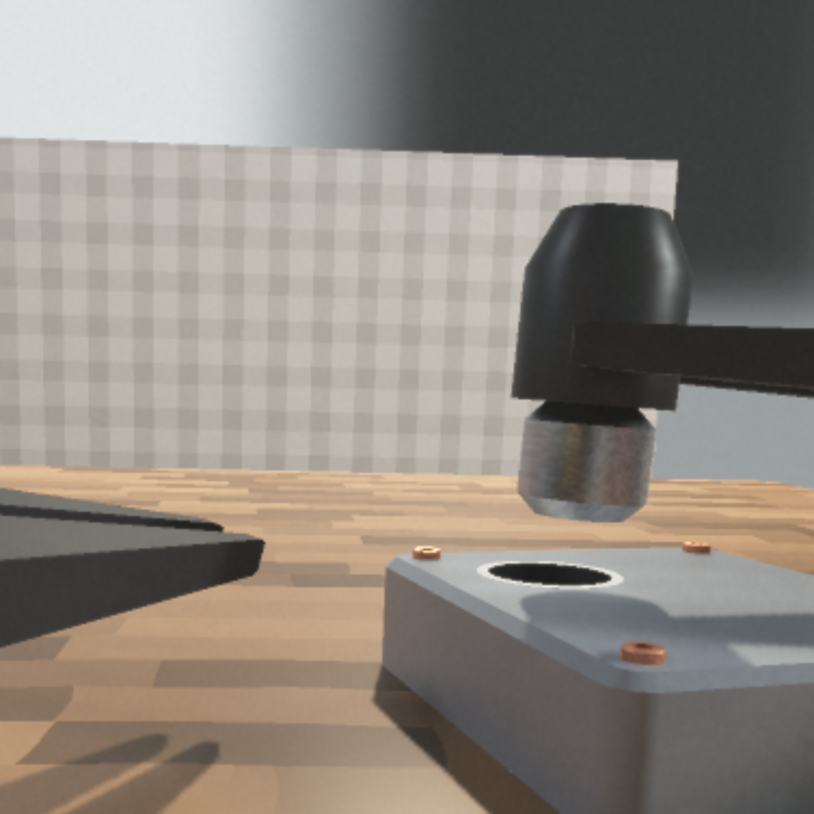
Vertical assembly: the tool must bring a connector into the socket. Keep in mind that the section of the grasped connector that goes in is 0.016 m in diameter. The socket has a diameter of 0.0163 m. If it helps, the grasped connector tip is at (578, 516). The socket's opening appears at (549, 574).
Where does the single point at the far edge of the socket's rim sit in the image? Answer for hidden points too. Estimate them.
(550, 563)

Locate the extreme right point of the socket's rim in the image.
(612, 578)

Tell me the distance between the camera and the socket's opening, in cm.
14.1 cm

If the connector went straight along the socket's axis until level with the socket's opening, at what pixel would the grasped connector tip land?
(573, 583)

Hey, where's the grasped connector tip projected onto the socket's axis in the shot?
(553, 509)

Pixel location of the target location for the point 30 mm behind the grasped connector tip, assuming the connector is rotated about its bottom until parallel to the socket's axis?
(595, 271)

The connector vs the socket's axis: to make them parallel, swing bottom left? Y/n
No

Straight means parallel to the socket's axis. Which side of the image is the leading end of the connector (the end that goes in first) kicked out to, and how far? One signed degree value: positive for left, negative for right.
2.8°

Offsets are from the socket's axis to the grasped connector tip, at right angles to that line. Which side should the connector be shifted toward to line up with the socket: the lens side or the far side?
the far side

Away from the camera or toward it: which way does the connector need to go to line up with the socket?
away

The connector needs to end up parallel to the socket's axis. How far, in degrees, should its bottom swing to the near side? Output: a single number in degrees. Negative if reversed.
-1.2
